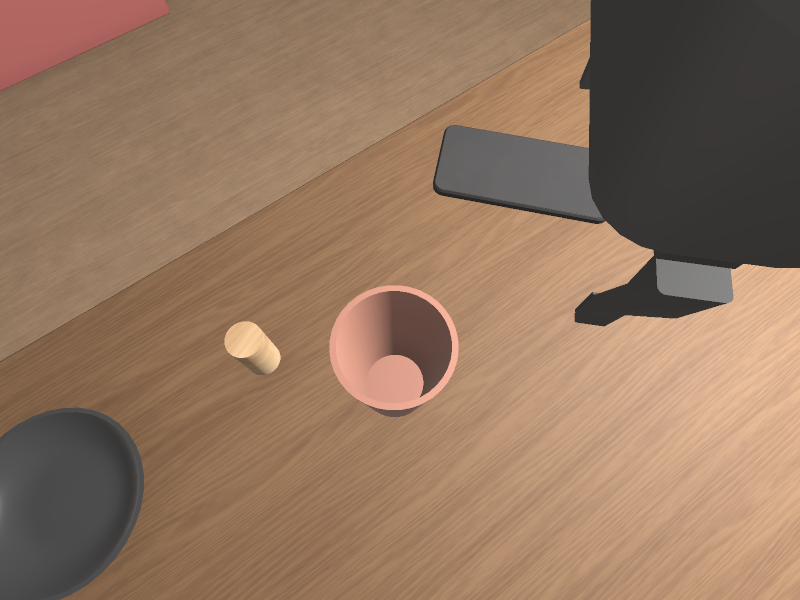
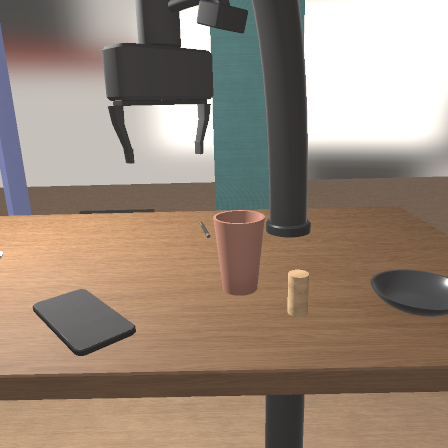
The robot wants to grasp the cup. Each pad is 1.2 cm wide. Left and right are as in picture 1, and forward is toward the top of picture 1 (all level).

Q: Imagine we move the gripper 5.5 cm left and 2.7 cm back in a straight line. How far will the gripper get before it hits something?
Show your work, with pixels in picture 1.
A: Path of the gripper's tip: (591, 190) to (462, 248)
Height above the table: 18.4 cm to 18.4 cm
Nothing is in the way.
Answer: All the way
